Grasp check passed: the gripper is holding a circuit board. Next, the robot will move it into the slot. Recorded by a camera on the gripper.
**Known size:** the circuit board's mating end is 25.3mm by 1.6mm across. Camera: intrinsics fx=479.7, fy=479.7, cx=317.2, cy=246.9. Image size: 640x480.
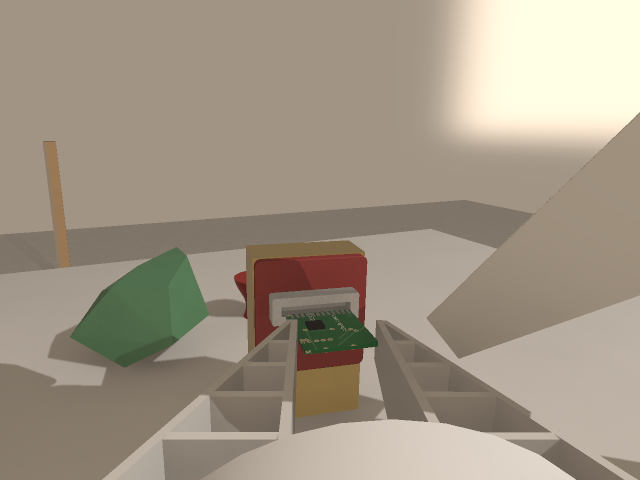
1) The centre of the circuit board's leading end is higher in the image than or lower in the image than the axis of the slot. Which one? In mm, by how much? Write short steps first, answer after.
Leading end at x=318, y=313, slot at x=316, y=309
Gap along the axis ≈ 1.8 mm
Pushed straight in, it lands at x=316, y=312
Its miss has a component of 2.8 px down in the image
Scale that way ≈ 2.41 px/mm
Offset = 2.8 / 2.41 = 1.2 mm
So: Lower, 1.2 mm
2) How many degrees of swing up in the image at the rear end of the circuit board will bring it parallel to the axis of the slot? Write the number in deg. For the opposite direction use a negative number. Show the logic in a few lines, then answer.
Leading end at x=318, y=313
30 mm back along its center line: x=342, y=348
If it were straight, that would be at x=342, y=348
The difference has a component of 0.2 px up in the image
At about 2.8 px/mm, that's 0.2 / 2.8 = 0.1 mm
Its rear end leans asin(0.1 / 30) = 0° that way
So: 0
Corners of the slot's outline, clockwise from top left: x=281, y=307, x=350, y=301, x=350, y=311, x=281, y=317
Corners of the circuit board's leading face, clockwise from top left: x=285, y=314, x=349, y=309, x=349, y=312, x=285, y=318
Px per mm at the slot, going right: 2.5
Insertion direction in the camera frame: [-0.26, -0.25, 0.93]
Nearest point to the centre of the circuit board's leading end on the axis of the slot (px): x=317, y=310
